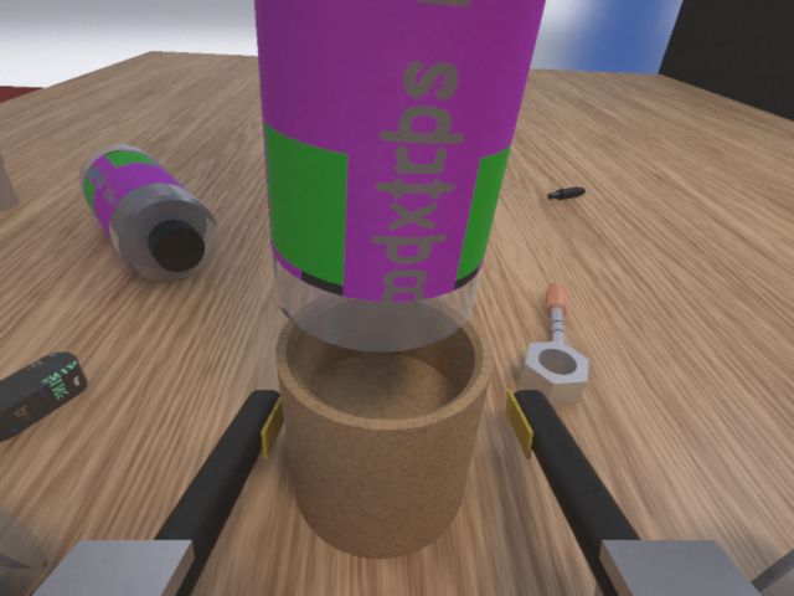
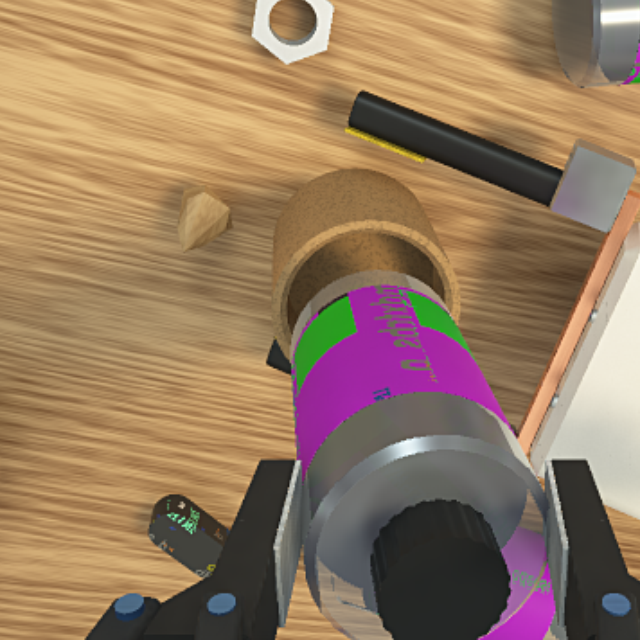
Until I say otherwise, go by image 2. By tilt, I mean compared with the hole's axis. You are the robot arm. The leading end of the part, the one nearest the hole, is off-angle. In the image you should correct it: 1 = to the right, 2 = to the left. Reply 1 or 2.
1

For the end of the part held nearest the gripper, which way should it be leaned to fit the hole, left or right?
left

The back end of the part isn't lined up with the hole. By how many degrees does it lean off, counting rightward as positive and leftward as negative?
+1.6°

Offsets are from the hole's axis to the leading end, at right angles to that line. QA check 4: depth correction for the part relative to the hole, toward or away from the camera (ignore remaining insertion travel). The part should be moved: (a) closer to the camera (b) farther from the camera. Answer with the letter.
a

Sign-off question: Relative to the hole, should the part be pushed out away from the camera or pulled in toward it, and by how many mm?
In toward the camera, 3.6 mm

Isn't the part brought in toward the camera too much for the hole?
No

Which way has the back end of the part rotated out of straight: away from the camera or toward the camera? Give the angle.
Toward the camera, 2.4°

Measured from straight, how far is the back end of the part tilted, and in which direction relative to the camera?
2.4°, toward the camera
